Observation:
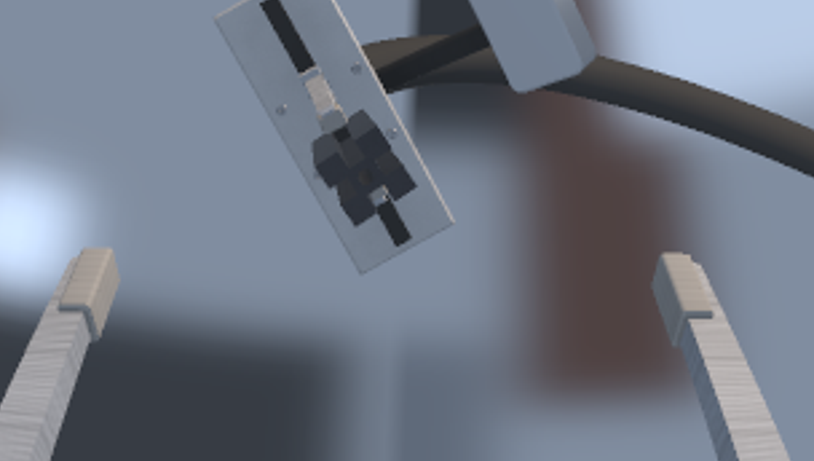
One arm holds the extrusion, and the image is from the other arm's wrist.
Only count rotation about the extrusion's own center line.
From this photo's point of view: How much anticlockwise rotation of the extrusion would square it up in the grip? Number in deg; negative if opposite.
-5
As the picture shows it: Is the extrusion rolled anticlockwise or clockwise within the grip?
Anticlockwise
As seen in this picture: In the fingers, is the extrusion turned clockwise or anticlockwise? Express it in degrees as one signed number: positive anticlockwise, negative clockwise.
5
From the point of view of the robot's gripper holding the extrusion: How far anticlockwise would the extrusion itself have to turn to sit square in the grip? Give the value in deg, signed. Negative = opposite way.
5
